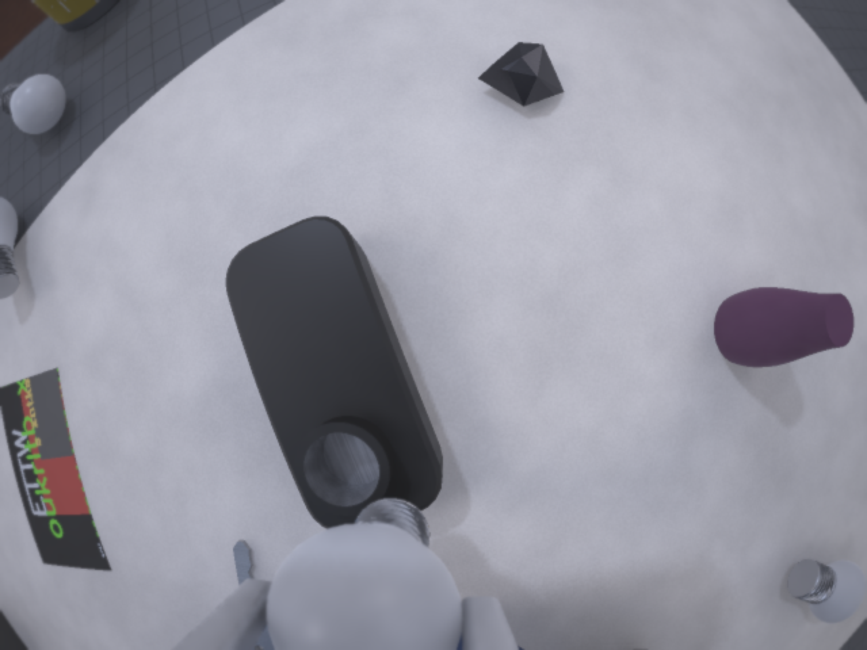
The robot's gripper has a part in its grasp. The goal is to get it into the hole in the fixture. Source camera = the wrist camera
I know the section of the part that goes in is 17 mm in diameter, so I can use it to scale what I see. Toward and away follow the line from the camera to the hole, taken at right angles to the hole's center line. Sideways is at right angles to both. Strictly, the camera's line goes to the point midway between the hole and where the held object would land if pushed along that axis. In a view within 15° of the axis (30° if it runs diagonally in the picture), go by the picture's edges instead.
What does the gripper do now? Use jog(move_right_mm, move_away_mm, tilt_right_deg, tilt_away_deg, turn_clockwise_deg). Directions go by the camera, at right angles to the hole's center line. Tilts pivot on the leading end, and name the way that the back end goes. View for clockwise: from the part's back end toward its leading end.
jog(-16.6, -6.8, 1, 1, 0)
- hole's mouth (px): (340, 470)
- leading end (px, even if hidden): (393, 531)
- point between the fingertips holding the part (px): (367, 604)
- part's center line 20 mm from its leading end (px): (379, 570)
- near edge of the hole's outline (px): (356, 437)
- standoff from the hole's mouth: 2.3 mm
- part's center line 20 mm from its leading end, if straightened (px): (381, 573)
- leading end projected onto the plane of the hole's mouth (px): (394, 527)
